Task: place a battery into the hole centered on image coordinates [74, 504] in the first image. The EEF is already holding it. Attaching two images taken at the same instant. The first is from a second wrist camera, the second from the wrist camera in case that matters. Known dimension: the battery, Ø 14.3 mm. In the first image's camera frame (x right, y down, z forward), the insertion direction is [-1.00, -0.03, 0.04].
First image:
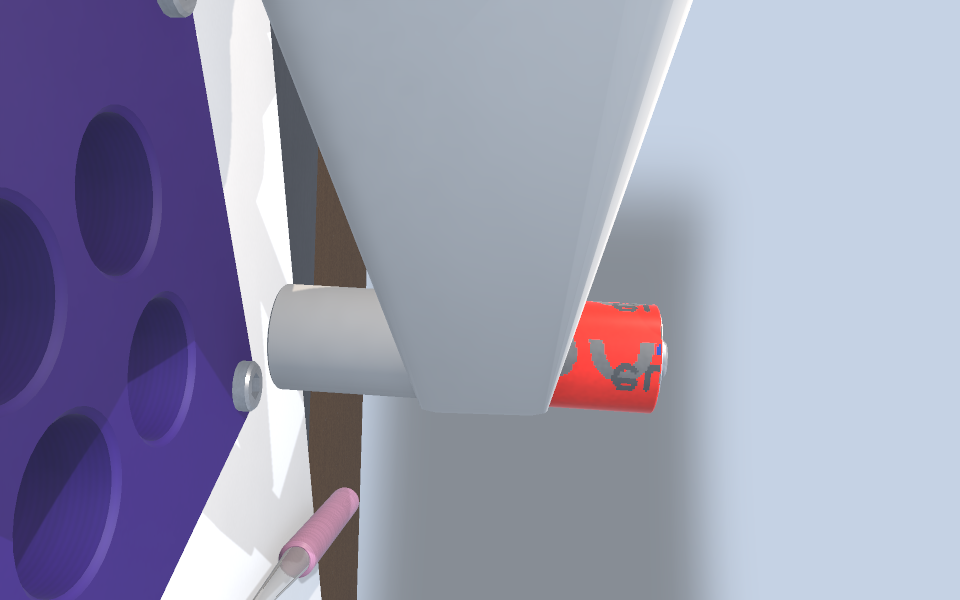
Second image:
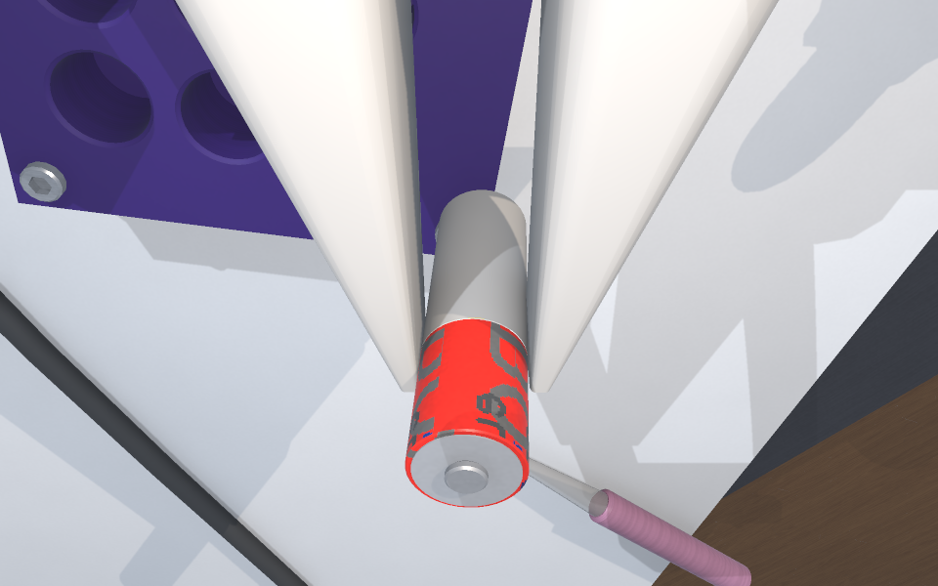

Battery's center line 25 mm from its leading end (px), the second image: (476, 327)
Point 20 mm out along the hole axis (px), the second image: (192, 185)
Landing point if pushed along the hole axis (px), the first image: (243, 335)
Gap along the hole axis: 5.4 mm

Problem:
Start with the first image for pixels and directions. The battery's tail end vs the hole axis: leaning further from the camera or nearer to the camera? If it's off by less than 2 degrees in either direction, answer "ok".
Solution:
ok

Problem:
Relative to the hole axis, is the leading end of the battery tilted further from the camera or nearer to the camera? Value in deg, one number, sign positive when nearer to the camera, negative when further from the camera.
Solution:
-1.4
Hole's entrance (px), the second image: (228, 118)
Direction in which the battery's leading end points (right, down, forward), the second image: [0.05, -0.63, 0.77]
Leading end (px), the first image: (283, 336)
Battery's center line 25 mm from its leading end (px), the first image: (465, 347)
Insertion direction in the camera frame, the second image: [0.01, -0.63, 0.78]
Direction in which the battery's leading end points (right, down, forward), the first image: [-1.00, -0.06, 0.07]
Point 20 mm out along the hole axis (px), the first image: (310, 513)

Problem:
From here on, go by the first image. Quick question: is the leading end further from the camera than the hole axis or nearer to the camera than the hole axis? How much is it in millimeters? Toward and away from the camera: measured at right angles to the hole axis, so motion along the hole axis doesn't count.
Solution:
39.3 mm further

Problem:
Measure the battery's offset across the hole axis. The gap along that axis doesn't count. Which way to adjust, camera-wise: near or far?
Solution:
Near.
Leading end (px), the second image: (482, 225)
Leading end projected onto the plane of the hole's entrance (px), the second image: (482, 207)
